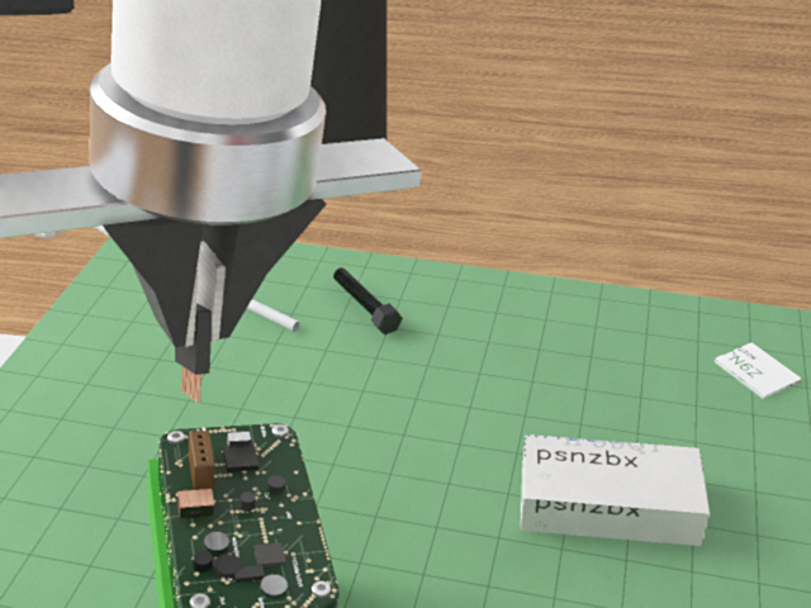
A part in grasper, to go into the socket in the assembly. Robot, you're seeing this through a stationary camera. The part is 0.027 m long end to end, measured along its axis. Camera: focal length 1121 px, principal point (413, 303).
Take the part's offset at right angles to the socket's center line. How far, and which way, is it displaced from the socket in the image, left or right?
4.1 mm left
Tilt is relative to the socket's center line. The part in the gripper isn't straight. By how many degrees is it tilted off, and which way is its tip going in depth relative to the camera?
22°, tip toward the camera
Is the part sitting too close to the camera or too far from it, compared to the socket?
Too close
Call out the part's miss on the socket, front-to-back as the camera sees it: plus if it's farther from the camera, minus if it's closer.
-7.5 mm
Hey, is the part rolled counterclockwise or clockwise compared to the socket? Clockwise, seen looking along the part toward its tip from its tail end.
Counterclockwise
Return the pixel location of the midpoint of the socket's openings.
(202, 447)
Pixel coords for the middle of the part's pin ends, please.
(190, 396)
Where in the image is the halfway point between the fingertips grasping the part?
(192, 330)
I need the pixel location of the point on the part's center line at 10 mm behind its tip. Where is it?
(192, 363)
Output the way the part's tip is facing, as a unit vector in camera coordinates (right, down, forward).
[-0.08, 0.98, 0.20]
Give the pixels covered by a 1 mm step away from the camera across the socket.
2.2
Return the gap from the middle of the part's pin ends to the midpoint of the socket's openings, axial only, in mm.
26.0 mm
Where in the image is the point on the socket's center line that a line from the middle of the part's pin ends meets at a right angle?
(205, 381)
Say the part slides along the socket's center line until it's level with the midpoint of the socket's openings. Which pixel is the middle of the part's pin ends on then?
(187, 463)
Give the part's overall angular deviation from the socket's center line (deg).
22°
